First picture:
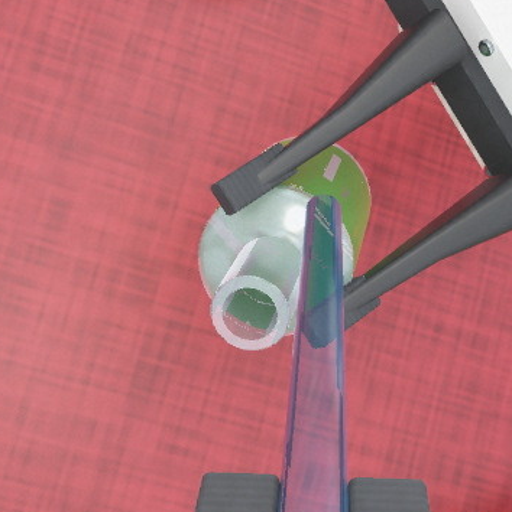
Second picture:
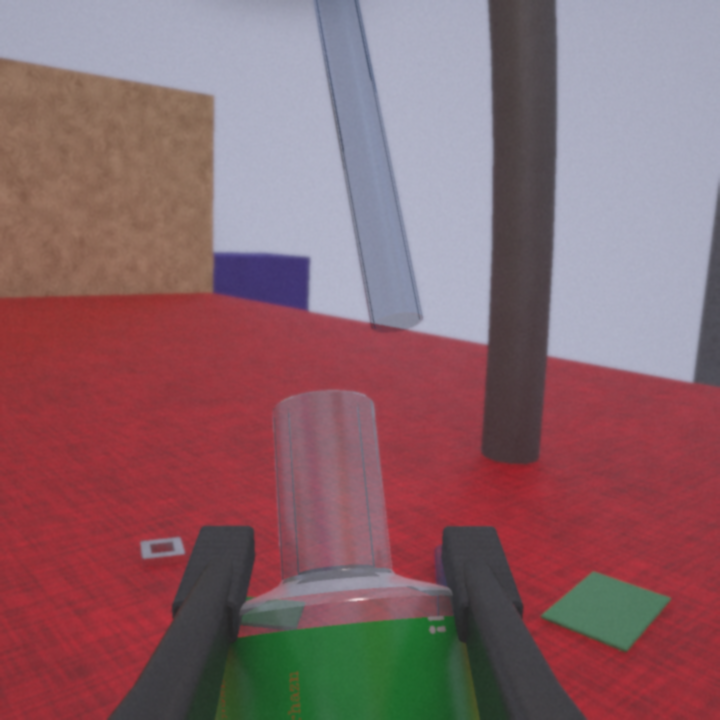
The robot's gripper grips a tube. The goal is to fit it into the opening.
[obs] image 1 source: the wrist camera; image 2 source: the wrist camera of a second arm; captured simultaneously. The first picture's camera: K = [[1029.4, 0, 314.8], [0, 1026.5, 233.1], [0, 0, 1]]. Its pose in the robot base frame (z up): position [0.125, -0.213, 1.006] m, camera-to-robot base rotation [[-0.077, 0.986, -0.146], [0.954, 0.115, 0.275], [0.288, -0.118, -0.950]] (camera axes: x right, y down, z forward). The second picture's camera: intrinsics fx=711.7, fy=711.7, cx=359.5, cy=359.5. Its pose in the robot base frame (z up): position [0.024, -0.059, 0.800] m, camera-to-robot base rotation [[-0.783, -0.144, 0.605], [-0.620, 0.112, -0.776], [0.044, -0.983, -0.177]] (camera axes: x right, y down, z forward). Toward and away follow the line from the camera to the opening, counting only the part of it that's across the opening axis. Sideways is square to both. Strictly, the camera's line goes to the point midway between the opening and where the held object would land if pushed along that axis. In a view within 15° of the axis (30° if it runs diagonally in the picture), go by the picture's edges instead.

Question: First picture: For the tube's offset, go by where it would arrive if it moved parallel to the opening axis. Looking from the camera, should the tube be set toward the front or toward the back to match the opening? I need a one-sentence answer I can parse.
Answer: It should be set toward the back.
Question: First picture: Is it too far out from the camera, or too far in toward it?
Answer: Too far in toward the camera, 31.7 mm.
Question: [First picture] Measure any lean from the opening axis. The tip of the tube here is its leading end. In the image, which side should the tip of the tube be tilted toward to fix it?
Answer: Right
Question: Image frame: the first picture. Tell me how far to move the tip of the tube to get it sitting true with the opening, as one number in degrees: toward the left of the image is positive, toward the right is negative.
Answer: -6°
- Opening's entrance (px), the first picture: (249, 314)
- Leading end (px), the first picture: (323, 211)
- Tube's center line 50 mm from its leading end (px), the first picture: (320, 291)
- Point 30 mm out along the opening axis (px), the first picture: (223, 367)
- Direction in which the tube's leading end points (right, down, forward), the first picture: [0.02, -0.31, 0.95]
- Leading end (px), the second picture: (397, 322)
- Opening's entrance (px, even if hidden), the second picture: (323, 407)
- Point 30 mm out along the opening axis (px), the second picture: (311, 271)
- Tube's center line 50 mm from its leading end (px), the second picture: (347, 59)
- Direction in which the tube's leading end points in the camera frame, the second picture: [0.16, 0.94, -0.31]
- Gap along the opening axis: 2.2 mm
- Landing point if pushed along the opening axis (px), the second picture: (398, 335)
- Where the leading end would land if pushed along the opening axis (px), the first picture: (324, 208)
